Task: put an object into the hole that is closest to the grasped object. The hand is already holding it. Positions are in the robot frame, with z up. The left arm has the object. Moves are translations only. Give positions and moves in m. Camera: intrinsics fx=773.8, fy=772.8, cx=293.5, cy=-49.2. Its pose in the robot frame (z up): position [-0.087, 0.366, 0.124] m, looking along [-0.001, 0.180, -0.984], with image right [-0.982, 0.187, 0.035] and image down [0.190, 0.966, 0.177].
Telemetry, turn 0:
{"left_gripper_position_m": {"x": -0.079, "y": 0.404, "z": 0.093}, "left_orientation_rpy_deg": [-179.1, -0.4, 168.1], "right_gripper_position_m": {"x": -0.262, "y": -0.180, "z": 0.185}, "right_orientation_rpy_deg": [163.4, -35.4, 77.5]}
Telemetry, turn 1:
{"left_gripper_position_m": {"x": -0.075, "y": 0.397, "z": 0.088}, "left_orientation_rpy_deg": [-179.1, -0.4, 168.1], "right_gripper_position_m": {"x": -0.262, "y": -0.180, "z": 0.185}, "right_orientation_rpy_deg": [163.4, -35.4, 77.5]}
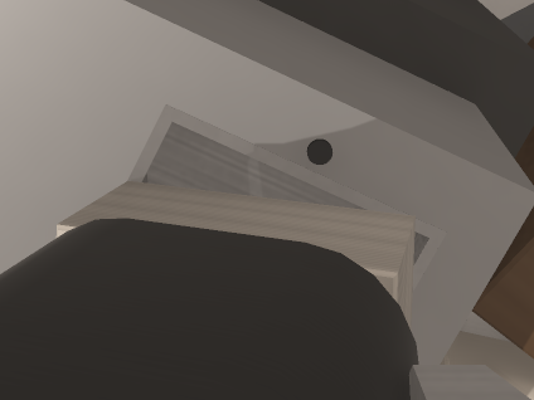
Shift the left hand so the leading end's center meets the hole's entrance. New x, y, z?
{"x": -0.075, "y": 0.397, "z": 0.084}

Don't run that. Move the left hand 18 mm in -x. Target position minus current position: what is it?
{"x": -0.018, "y": 0.000, "z": 0.000}
